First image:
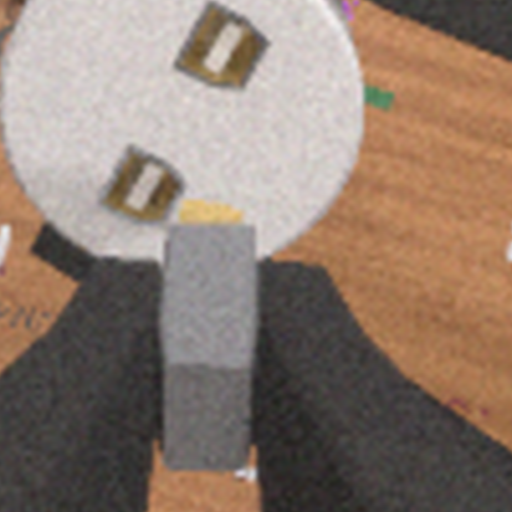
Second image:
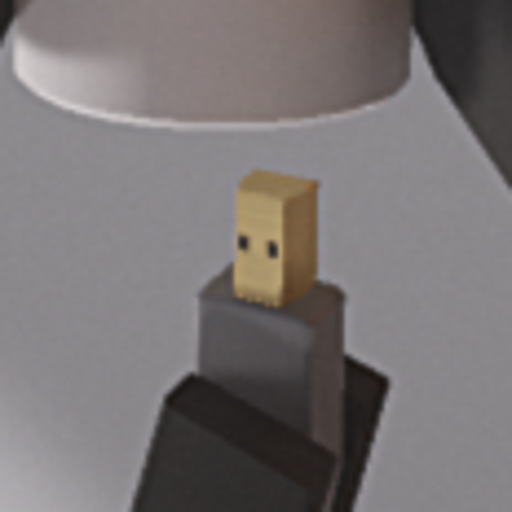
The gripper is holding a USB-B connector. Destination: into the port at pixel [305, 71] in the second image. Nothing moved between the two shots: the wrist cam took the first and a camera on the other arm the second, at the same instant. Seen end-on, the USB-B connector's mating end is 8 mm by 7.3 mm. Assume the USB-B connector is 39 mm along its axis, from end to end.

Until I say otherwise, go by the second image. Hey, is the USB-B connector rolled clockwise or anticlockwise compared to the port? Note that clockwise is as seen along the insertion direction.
anticlockwise

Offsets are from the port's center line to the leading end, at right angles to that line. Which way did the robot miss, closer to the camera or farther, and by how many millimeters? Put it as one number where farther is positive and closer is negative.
-8.0 mm

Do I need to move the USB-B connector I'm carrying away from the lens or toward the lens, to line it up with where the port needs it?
I need to move it away from the lens.
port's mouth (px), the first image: [143, 190]
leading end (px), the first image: [211, 230]
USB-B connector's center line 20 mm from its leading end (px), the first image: [208, 315]
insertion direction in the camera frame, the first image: [0.02, -0.42, 0.91]
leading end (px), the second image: [273, 184]
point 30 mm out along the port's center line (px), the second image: [300, 319]
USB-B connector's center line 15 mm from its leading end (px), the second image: [270, 315]
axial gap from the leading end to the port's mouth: 10.7 mm
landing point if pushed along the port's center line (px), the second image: [275, 90]
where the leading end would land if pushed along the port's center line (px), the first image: [211, 191]
